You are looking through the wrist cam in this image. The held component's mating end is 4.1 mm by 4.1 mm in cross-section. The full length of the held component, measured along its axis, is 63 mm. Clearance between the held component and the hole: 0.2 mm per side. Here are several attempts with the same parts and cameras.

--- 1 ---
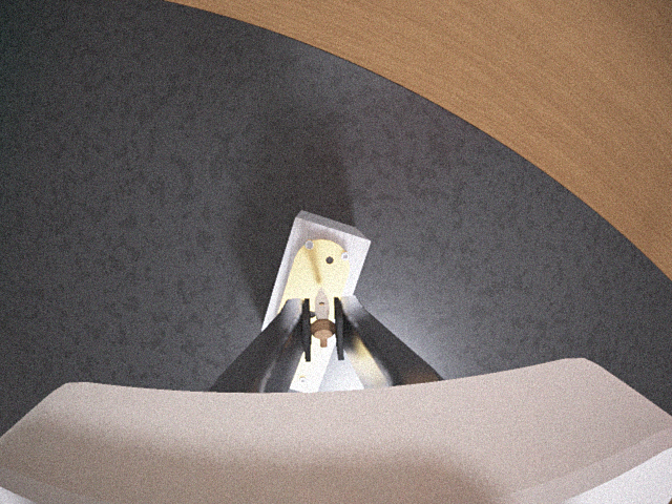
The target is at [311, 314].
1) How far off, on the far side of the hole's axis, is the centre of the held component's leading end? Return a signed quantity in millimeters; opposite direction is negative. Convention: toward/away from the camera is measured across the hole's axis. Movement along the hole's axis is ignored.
-15.7
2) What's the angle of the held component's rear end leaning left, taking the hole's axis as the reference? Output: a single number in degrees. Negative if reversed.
0
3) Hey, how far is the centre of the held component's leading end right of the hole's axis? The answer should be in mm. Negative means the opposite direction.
5.4
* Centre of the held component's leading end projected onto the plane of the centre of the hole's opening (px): [321, 288]
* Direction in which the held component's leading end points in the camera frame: [-0.04, -0.17, 0.98]

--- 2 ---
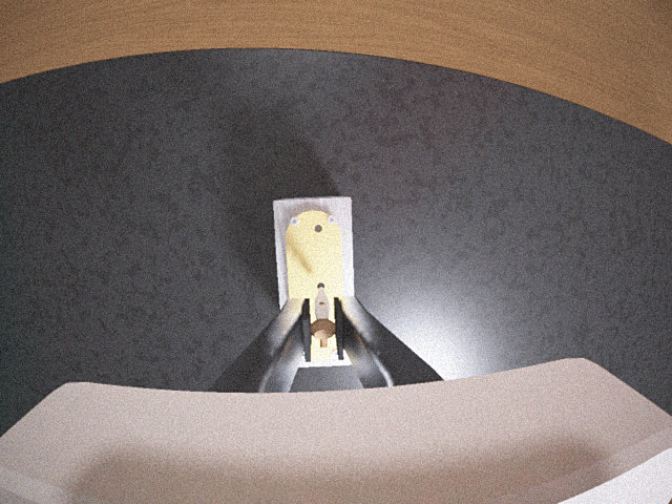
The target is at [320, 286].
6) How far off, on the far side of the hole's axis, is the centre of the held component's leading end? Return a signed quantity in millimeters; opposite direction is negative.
0.0
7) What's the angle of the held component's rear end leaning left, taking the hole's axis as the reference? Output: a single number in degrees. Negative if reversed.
0
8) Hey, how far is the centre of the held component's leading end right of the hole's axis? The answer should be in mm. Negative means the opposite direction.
0.0
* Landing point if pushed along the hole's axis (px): [320, 286]
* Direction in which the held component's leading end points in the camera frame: [-0.04, -0.17, 0.98]

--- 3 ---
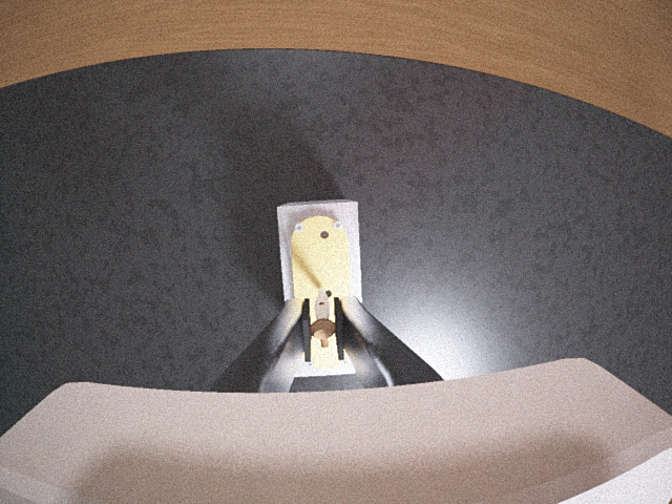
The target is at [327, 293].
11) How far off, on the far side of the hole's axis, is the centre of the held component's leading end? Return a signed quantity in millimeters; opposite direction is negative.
-2.6
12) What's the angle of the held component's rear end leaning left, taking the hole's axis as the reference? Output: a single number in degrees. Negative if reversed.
0
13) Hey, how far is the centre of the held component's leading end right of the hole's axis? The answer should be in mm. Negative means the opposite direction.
-3.3
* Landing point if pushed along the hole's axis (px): [321, 289]
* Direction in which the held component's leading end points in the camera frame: [-0.03, -0.17, 0.99]
